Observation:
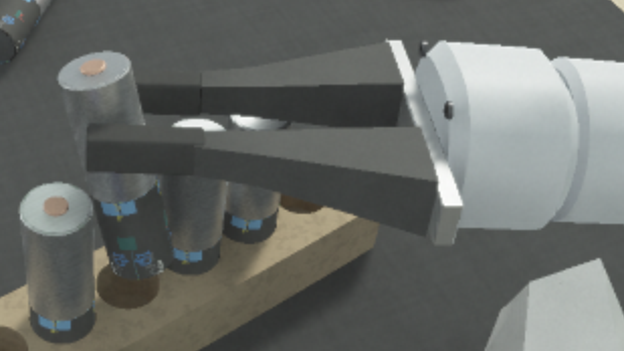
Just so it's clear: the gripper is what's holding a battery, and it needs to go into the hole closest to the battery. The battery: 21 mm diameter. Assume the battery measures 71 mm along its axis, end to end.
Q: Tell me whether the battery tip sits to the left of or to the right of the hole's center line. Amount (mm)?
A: 5 mm right

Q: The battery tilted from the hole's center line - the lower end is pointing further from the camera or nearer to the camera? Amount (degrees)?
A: 9 degrees nearer

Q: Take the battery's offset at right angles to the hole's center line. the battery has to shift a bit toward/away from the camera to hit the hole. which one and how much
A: away, 2 mm

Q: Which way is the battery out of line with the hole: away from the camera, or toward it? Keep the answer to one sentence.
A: It is out of line toward the camera.
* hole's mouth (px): [127, 283]
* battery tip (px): [142, 258]
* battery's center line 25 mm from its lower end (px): [126, 196]
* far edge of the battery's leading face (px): [143, 237]
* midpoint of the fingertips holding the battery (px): [90, 117]
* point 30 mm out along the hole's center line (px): [128, 222]
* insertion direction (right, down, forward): [0.03, 0.69, 0.72]
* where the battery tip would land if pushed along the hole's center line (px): [141, 287]
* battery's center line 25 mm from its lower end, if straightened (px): [144, 204]
